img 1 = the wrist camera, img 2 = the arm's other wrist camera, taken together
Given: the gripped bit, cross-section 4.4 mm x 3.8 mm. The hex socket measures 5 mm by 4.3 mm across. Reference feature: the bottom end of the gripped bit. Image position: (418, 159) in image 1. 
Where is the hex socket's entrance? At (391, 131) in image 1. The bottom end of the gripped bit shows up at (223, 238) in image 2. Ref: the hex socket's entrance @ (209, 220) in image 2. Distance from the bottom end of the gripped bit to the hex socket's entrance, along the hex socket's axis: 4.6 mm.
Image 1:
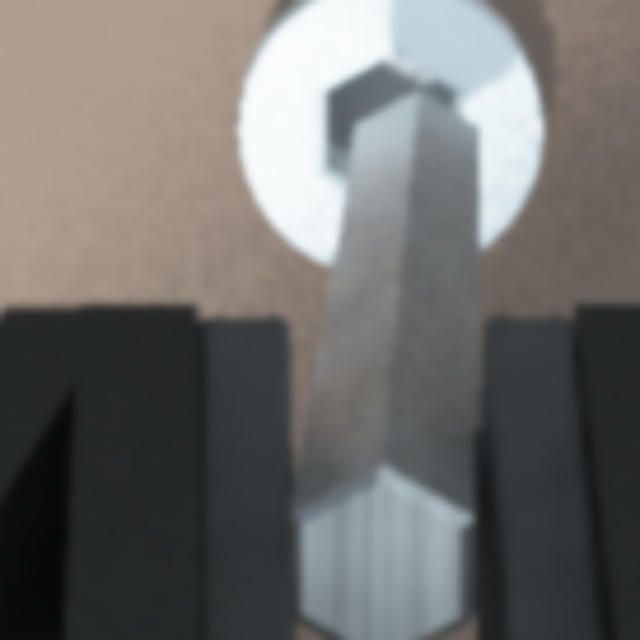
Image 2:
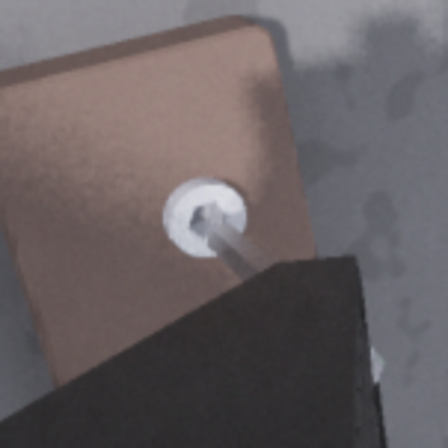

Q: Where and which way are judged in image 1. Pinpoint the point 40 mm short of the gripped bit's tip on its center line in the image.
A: (383, 550)
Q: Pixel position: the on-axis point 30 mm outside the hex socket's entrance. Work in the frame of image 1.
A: (409, 356)
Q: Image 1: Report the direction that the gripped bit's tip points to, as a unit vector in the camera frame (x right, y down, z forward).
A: [0.07, -0.11, 0.99]
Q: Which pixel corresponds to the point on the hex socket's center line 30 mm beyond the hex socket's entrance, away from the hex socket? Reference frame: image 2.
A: (306, 312)
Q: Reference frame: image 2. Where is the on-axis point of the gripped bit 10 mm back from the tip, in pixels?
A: (251, 265)
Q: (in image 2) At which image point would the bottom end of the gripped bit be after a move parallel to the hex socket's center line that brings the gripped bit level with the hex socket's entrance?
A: (210, 226)
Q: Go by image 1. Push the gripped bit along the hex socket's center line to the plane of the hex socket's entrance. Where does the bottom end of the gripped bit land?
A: (415, 132)
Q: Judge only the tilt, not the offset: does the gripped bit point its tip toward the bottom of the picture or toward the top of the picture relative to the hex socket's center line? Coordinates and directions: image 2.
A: Down
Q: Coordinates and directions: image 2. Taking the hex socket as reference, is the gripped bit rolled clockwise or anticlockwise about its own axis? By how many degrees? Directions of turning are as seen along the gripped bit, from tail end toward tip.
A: 0.0°
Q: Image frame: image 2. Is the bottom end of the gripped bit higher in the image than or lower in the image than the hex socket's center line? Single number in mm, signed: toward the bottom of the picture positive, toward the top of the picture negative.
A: 0.8
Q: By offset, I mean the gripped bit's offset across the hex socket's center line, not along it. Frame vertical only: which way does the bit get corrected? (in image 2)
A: Toward the top
